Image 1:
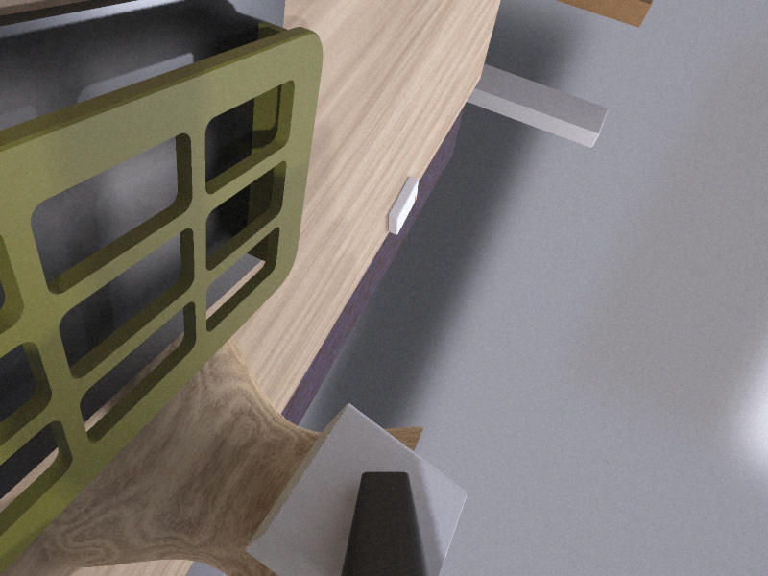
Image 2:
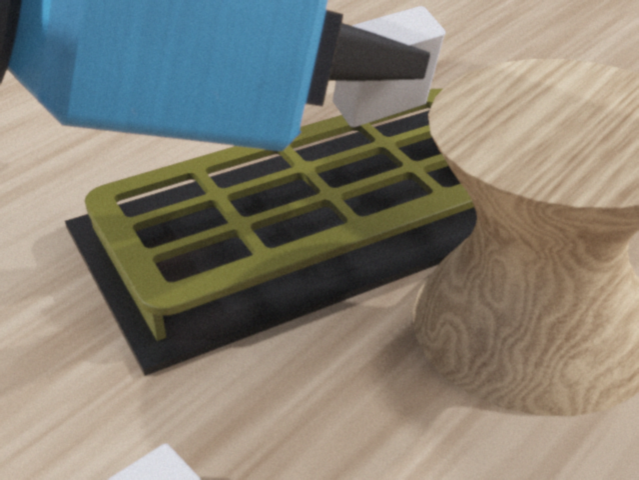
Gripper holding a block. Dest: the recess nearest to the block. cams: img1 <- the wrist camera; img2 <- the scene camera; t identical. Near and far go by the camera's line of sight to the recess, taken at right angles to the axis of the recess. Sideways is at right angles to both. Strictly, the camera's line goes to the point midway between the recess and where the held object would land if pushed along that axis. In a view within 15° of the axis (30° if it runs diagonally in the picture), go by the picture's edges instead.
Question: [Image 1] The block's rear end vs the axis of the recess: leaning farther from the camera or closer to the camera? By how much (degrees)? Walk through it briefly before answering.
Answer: If it were straight, the block would be seen about 81° from end-on
It's seen about 95° from end-on
Its rear end leans 95 - 81 = 14° farther from the camera, so its leading end points closer to the camera
So: 14° farther
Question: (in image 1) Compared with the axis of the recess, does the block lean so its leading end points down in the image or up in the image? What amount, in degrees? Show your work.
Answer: Leading end at (300, 471)
10 mm back along its center line: (342, 503)
If it were straight, that would be at (347, 496)
The difference has a component of 8.9 px down in the image
At about 5.79 px/mm, that's 8.9 / 5.79 = 1.5 mm
Its rear end leans asin(1.5 / 10) = 9° that way, so its leading end points up in the image
So: 9° up
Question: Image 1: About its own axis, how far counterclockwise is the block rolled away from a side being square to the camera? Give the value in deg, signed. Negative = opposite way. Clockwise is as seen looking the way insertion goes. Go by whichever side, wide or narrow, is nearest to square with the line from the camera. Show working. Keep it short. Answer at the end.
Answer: Across its leading end, its midline runs from (254, 541) to (336, 414)
Square to the camera, that would run from (248, 543) to (346, 406)
So it's rolled about 27° clockwise
So: -27
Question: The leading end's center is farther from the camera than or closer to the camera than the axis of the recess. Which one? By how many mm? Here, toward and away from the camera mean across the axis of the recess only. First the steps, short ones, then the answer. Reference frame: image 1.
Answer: Image 1: leading end at (300, 471), recess at (146, 368)
Image 2: leading end at (379, 101), recess at (386, 193)
Let g be the gap along the axis, d the offset away from image 1's camera, and s the offset downward in image 1
s ≈ 3.7 mm
In image 1 it looks 33.3 mm out along the axis: 0.89 g + 0.46 d - 0.01 s = 33.3
In image 2 it looks -3.4 mm across the axis (right is positive): 0.88 d - 0.47 s = -3.4
Solving: g = 38.4 mm, d = -1.9 mm
So: 1.9 mm closer
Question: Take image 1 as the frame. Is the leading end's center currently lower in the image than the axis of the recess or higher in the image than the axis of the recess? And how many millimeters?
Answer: 3.7 mm lower
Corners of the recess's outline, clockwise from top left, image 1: (77, 398), (195, 297), (196, 345), (90, 448)
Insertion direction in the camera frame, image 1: [-0.90, -0.40, 0.17]
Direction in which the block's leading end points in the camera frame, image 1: [-0.80, -0.61, -0.01]
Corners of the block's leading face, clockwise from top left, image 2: (330, 99), (406, 75), (428, 103), (351, 128)
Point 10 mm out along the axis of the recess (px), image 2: (387, 170)
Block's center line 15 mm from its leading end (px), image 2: (386, 67)
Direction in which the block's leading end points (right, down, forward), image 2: [-0.10, 0.59, 0.80]
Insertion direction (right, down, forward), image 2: [0.02, 0.79, 0.62]
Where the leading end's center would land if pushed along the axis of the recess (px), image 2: (376, 197)
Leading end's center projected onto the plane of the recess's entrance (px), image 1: (131, 382)
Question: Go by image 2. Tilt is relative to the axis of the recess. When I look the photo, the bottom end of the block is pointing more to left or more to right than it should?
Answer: left
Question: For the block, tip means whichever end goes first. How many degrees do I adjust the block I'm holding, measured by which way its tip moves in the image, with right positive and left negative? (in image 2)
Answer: 8°
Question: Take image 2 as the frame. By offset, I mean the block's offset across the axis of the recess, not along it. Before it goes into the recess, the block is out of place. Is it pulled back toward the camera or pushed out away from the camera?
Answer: Pulled back
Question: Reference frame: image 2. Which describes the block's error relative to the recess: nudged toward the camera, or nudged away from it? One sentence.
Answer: It's nudged toward the camera.
